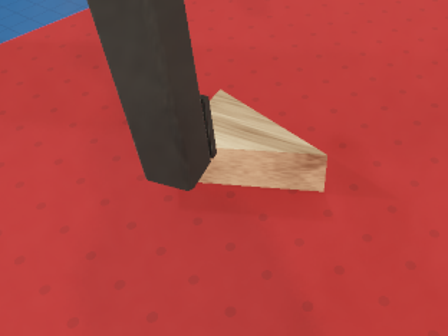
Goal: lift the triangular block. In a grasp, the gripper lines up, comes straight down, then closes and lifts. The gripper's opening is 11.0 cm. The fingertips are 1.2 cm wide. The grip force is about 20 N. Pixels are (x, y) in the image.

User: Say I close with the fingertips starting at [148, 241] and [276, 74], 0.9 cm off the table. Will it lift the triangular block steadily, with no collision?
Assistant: Yes
